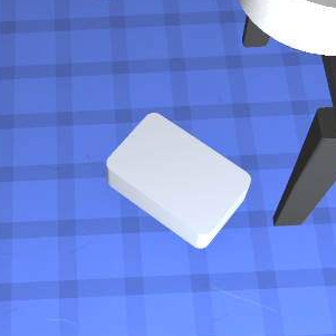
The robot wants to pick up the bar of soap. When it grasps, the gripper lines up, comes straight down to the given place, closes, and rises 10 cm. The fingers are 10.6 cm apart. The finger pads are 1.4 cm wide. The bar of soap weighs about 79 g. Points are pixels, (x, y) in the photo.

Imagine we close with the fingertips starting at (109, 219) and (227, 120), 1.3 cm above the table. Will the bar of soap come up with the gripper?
Yes
